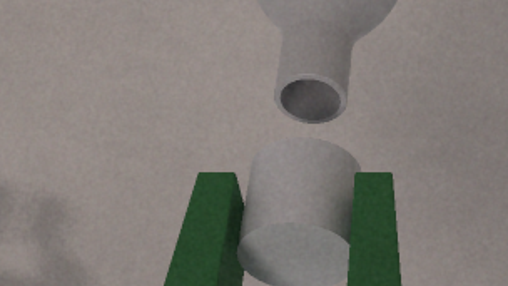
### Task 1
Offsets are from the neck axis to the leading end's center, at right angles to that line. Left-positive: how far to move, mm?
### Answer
0.7 mm

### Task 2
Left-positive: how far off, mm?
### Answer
-0.7 mm

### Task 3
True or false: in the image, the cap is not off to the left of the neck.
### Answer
True

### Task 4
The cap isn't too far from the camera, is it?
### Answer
Yes, it is.

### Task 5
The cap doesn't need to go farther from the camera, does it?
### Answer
No, it doesn't.
